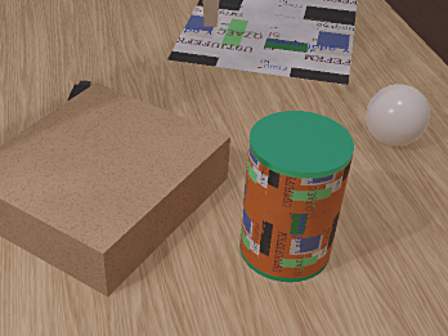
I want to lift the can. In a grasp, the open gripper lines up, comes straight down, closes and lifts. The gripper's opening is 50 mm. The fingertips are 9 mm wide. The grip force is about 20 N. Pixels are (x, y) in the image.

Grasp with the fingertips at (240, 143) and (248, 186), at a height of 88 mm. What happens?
It slips out as the fingers close.
